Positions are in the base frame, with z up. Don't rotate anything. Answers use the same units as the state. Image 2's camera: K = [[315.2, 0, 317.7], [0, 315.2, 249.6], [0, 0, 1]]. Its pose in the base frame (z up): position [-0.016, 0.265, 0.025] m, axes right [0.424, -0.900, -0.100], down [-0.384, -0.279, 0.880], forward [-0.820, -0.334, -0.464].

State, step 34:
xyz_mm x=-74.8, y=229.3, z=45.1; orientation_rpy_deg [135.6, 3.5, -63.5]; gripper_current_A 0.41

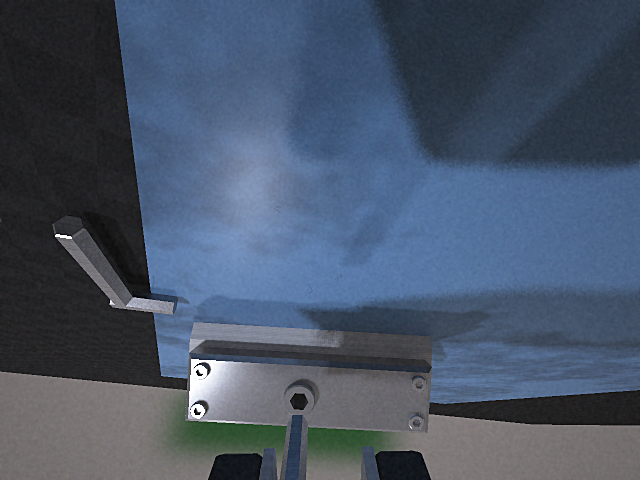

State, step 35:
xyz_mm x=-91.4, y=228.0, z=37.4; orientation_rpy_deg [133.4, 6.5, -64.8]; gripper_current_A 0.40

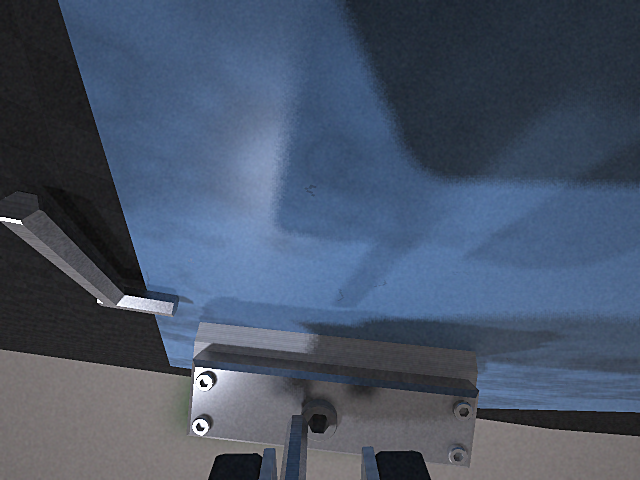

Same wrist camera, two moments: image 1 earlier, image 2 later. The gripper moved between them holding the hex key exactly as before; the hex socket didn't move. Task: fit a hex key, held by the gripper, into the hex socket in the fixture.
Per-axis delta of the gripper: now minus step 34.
x=-16.6, y=-1.3, z=-7.7
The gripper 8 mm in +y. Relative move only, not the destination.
x=0.0, y=8.0, z=0.0
